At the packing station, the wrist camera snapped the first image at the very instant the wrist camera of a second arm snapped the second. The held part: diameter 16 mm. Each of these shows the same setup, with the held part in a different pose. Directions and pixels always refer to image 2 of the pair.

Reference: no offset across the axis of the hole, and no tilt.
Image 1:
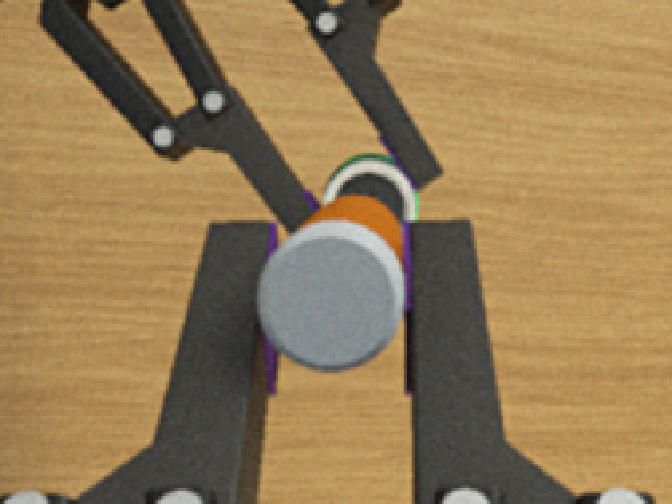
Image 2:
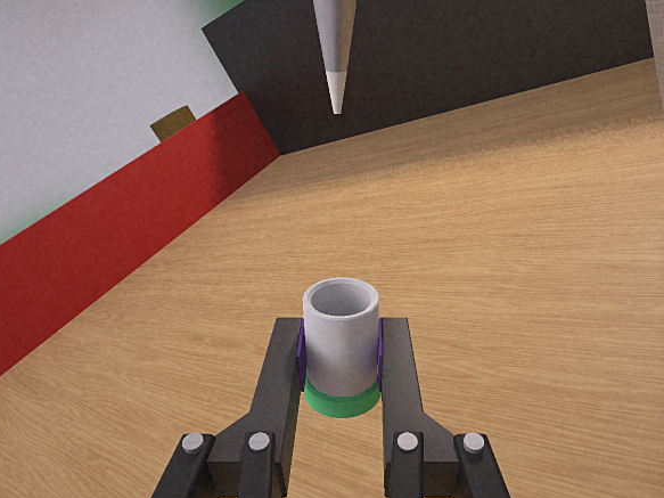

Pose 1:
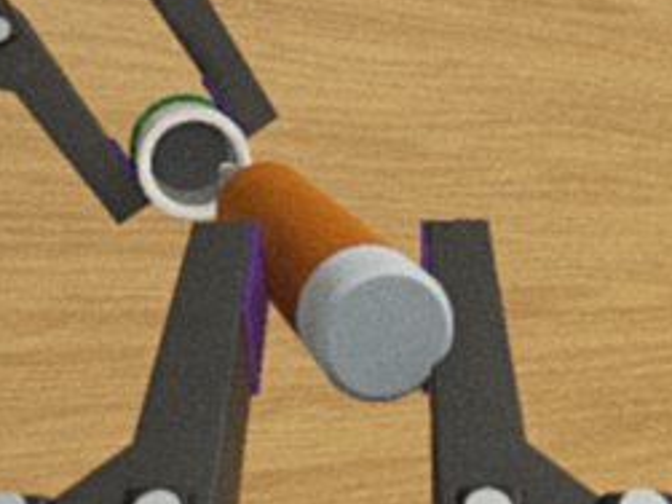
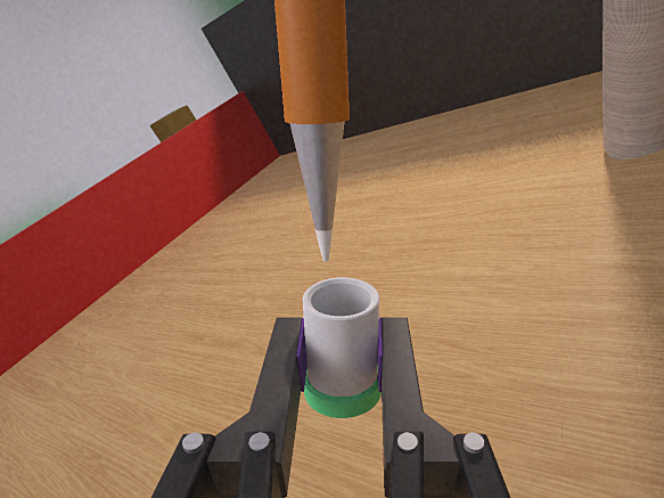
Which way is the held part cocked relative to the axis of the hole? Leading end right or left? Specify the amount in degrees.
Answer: 1 degree right
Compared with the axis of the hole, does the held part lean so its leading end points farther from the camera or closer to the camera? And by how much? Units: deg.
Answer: 7 degrees closer
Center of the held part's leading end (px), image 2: x=325, y=260
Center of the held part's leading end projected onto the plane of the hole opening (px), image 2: x=327, y=291
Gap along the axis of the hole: 0.0103 m

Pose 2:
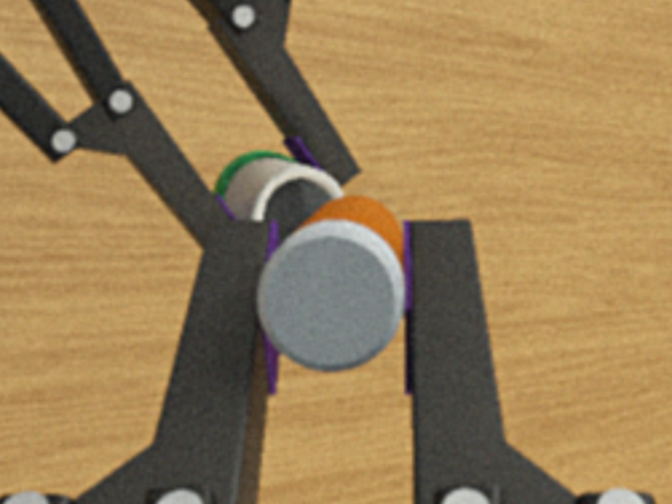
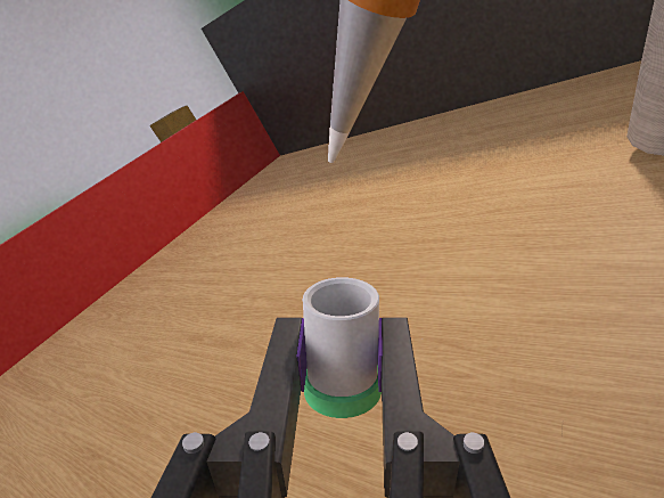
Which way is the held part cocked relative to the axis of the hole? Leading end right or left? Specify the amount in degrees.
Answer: 15 degrees left
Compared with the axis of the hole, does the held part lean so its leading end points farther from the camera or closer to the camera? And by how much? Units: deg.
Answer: 16 degrees farther
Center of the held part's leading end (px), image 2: x=331, y=161
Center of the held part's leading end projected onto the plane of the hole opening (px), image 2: x=335, y=301
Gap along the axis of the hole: 0.0405 m

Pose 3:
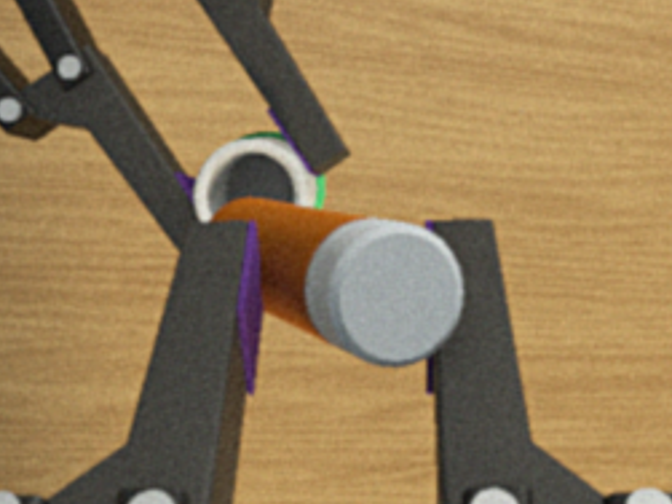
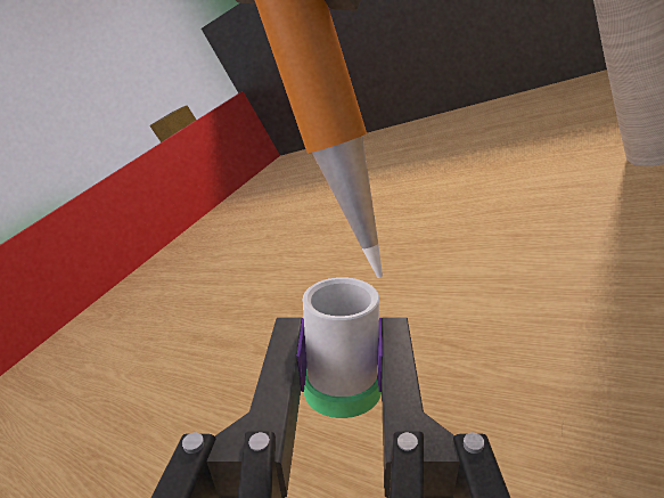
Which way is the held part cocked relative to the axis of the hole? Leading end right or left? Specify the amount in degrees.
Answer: 18 degrees right
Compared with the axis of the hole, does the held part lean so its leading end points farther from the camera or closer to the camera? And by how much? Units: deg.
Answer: 13 degrees closer
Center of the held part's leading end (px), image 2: x=380, y=276
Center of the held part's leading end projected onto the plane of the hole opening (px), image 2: x=379, y=296
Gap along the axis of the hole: 0.0067 m
